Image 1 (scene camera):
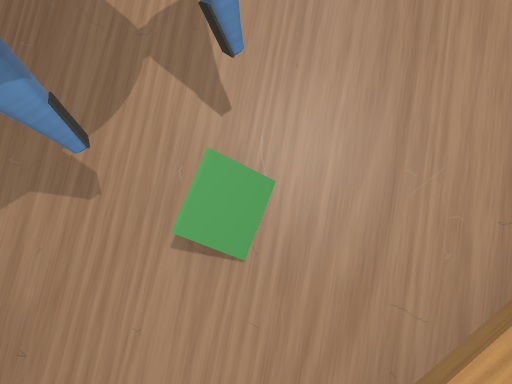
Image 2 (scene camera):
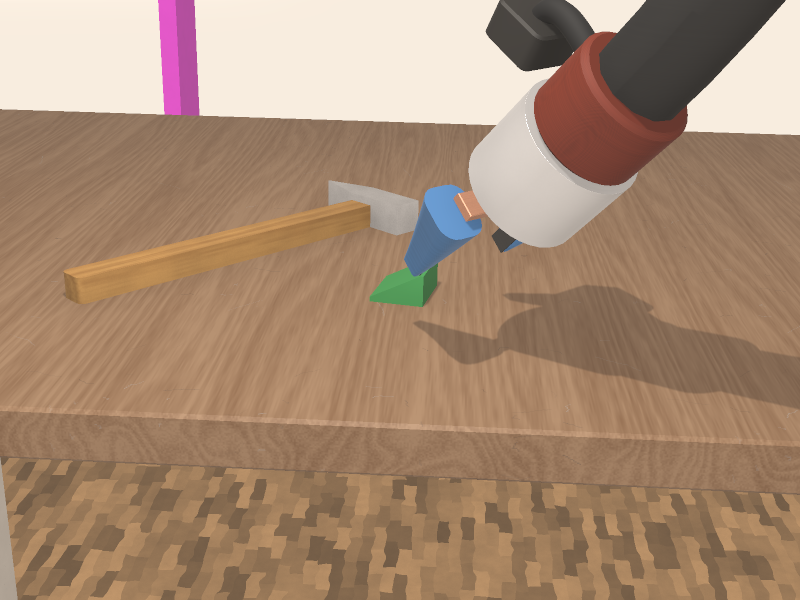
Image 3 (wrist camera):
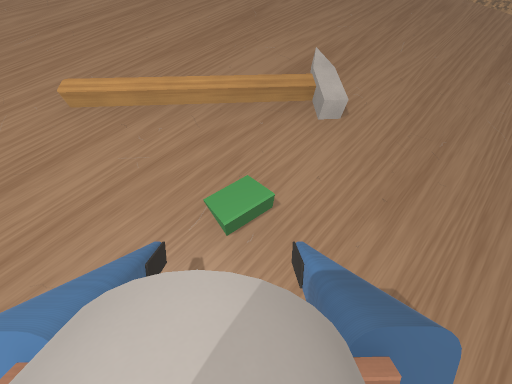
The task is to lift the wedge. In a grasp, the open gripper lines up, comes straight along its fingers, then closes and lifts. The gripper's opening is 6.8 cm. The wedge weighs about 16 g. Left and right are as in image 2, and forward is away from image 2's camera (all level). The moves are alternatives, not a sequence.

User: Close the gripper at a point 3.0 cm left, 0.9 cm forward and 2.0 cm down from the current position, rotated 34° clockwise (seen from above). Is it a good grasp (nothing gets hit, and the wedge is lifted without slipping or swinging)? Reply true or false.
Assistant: false

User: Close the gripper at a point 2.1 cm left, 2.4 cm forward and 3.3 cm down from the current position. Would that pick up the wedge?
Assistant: No
